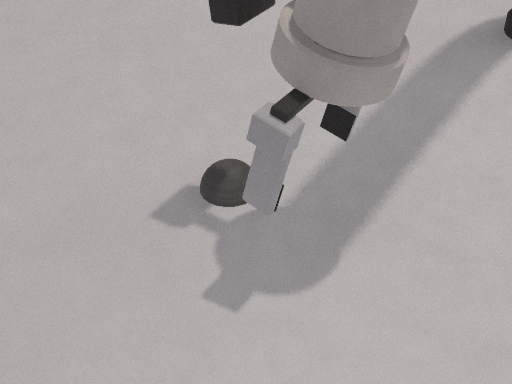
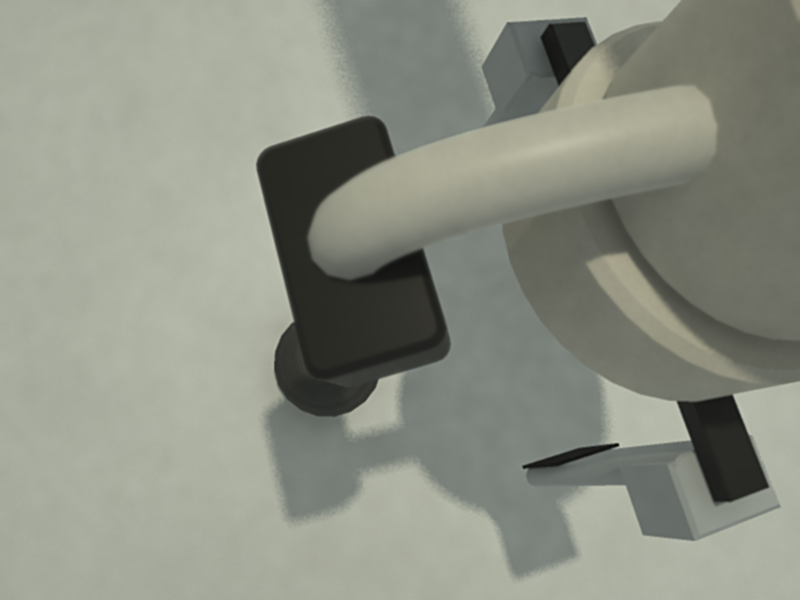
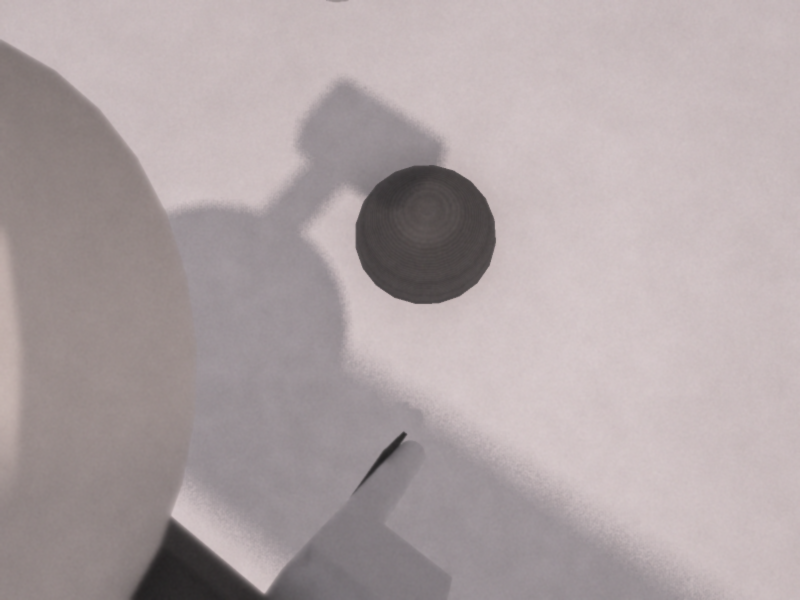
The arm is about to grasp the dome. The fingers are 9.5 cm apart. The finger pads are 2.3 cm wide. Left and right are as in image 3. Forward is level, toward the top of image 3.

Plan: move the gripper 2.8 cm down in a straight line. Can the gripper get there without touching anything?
Yes.
